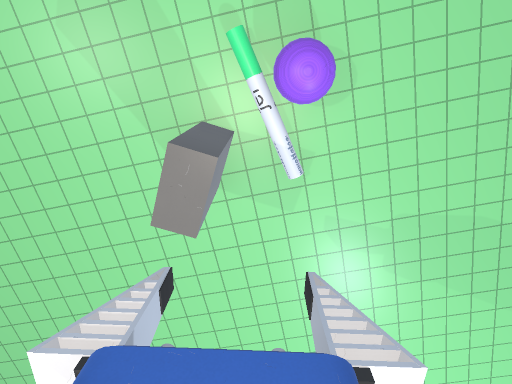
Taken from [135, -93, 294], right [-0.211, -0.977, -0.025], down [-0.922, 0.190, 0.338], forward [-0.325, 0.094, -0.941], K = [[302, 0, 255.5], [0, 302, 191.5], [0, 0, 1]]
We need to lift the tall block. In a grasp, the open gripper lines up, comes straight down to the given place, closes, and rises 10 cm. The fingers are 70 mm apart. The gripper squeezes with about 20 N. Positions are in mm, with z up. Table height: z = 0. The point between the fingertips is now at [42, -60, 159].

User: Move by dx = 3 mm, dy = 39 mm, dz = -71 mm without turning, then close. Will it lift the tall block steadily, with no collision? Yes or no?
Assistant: No

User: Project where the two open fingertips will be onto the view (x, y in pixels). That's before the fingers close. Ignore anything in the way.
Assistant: [149, 227] and [241, 230]

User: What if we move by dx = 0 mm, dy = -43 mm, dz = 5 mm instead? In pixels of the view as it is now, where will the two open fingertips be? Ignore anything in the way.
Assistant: [251, 270] and [390, 275]

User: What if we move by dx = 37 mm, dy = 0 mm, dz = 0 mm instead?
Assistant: [150, 215] and [292, 219]
